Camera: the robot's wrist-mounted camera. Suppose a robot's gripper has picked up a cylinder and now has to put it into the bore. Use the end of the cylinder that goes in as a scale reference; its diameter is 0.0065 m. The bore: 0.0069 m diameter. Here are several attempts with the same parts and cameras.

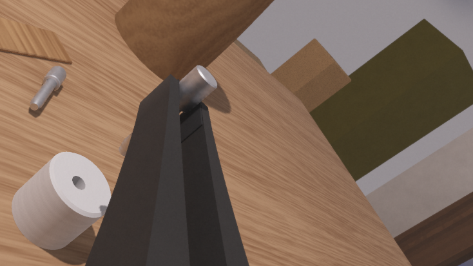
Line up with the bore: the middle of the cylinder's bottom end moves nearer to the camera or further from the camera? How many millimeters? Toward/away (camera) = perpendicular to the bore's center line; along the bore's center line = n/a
Further, 4.7 mm
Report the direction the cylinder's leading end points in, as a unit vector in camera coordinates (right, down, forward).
[-0.70, 0.63, 0.33]
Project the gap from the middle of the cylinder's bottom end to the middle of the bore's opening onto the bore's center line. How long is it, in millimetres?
27.8 mm

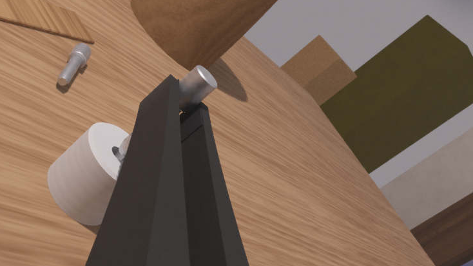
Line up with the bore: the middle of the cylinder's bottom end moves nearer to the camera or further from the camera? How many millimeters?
Further, 2.0 mm
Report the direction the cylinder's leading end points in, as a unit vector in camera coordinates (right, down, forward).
[-0.70, 0.63, 0.33]
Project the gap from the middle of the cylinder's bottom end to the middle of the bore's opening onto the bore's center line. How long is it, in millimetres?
2.9 mm
